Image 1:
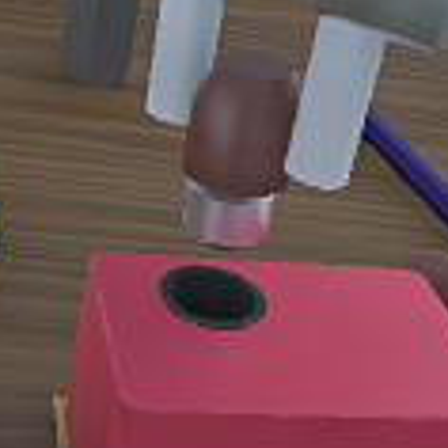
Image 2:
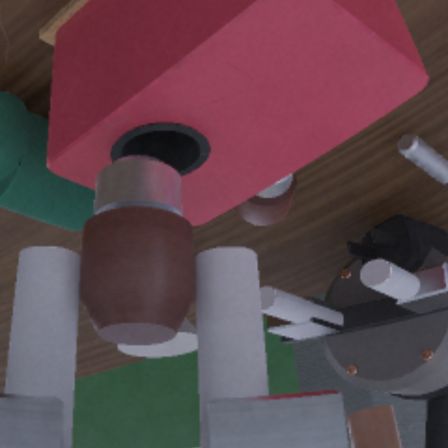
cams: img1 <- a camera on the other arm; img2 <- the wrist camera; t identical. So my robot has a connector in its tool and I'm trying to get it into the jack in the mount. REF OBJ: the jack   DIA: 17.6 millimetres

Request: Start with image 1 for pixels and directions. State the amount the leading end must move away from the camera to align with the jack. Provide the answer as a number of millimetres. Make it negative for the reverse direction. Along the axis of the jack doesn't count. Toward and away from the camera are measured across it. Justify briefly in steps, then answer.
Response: Image 1: leading end at (222, 236), jack at (212, 295)
Image 2: leading end at (138, 171), jack at (160, 153)
Let g be the gap along the axis, d the offset away from image 1's camera, and s the offset to the right in image 1
s ≈ -1.2 mm
In image 1 it looks 11.9 mm out along the axis: 0.85 g + 0.53 d = 11.9
In image 2 it looks 3.3 mm out along the axis: 0.83 g - 0.51 d - 0.24 s = 3.3
Solving: g = 8.8 mm, d = 8.4 mm
Answer: -8.4

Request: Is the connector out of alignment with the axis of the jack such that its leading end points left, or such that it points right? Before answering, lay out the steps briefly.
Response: Leading end at (222, 236)
30 mm back along its center line: (251, 91)
If it were straight, that would be at (259, 93)
The difference has a component of 8.1 px left
At about 5.54 px/mm, that's 8.1 / 5.54 = 1.5 mm
Its back end leans asin(1.5 / 30) = 3° that way, so its leading end points right
Answer: Right
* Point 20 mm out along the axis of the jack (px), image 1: (236, 207)
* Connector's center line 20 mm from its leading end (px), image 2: (137, 260)
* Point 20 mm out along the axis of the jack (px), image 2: (166, 234)
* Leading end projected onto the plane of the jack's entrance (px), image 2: (137, 136)
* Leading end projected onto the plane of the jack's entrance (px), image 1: (212, 272)
